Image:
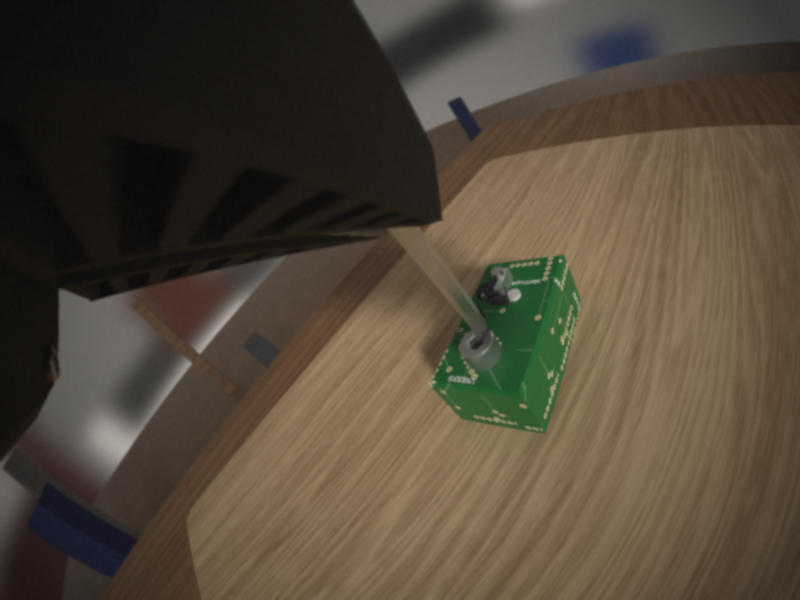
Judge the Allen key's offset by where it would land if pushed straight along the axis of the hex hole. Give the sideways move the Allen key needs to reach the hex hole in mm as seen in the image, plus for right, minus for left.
-3.5 mm
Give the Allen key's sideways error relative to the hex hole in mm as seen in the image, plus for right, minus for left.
+3.5 mm
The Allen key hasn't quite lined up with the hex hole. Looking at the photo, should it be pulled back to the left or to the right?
It should be pulled back to the left.
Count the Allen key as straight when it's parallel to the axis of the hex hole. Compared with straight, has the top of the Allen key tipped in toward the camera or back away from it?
It has tipped 21.0 degrees in toward the camera.
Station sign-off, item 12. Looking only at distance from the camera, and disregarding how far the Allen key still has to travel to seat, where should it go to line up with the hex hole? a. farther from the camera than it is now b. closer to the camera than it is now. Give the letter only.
b
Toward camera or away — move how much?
3.3 mm toward the camera.
